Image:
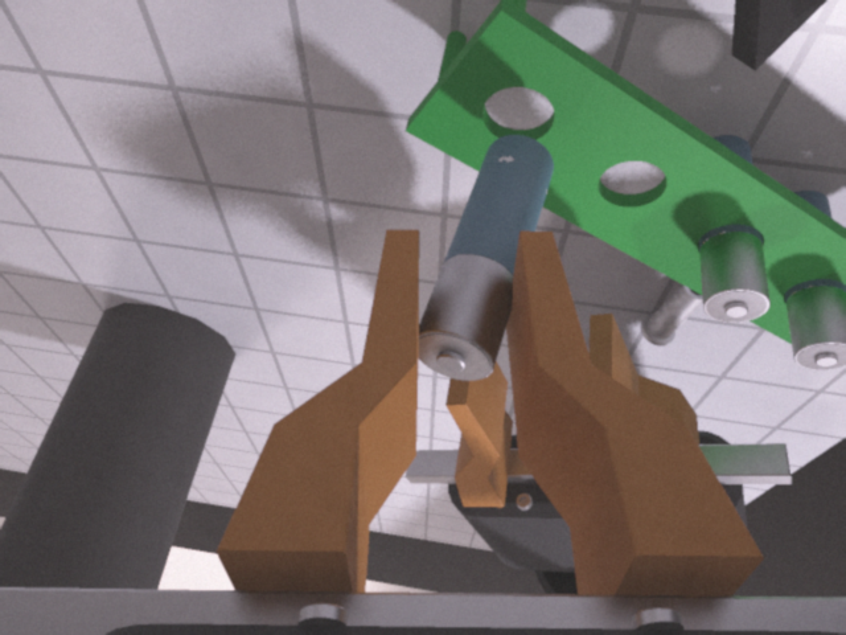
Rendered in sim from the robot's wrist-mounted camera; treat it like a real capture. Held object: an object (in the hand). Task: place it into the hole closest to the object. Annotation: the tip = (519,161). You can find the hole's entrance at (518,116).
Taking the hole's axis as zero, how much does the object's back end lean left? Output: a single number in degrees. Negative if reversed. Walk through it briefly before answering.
Tip at (519,161)
50 mm back along its center line: (452,358)
If it were straight, that would be at (494,376)
The difference has a component of 43.9 px left
At about 5.96 px/mm, that's 43.9 / 5.96 = 7.4 mm
Its back end leans asin(7.4 / 50) = 9° that way, so its tip points right
Answer: 9
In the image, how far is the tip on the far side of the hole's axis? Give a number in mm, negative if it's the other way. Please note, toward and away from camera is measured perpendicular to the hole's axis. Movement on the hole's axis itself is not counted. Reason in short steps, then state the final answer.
Tip at (519,161), hole at (518,116)
Gap along the axis ≈ 11.0 mm
Pushed straight in, it lands at (524,124)
Its miss has a component of 7.6 px farther from the camera
Scale that way ≈ 3.61 px/mm
Offset = 7.6 / 3.61 = 2.1 mm
Answer: 2.1
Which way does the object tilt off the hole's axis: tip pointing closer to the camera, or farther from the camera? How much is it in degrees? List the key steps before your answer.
If it were straight, the object would be seen about 45° from end-on
It's seen about 42° from end-on
Its back end leans 45 - 42 = 3° closer to the camera, so its tip points farther from the camera
Answer: farther, 3°
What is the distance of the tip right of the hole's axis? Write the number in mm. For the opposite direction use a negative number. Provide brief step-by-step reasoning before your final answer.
Tip at (519,161), hole at (518,116)
Gap along the axis ≈ 11.0 mm
Pushed straight in, it lands at (524,124)
Its miss has a component of 7.2 px right
Scale that way ≈ 4.68 px/mm
Offset = 7.2 / 4.68 = 1.5 mm
Answer: 1.5
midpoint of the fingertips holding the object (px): (465,283)
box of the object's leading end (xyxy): [486, 133, 554, 187]
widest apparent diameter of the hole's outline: 72 px
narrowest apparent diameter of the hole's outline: 55 px
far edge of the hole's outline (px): (515,142)
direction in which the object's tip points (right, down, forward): [0.30, -0.78, 0.55]
